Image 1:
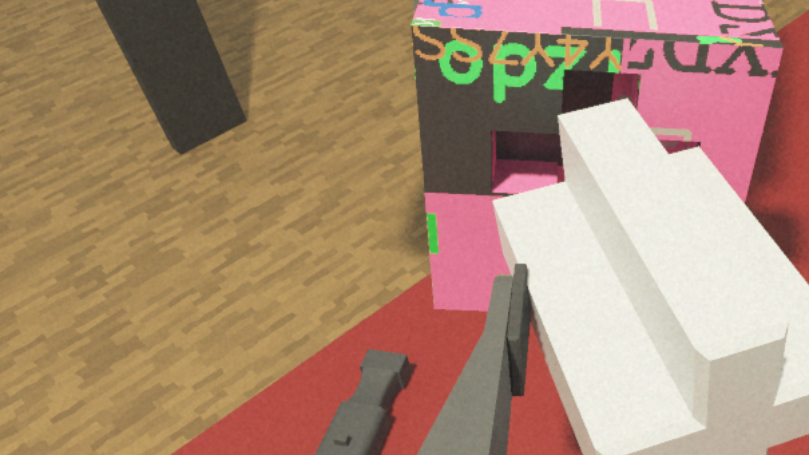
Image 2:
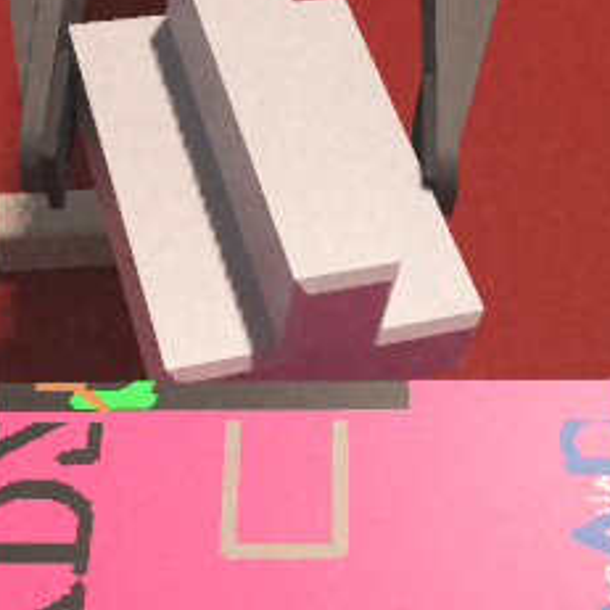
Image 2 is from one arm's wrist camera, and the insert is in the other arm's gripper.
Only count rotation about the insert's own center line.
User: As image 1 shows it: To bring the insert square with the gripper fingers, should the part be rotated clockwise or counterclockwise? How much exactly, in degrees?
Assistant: clockwise, 4°
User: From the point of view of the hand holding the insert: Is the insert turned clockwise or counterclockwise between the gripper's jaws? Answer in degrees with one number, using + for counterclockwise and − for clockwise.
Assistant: 4
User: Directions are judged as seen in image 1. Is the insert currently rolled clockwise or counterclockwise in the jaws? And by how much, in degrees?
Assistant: counterclockwise, 4°
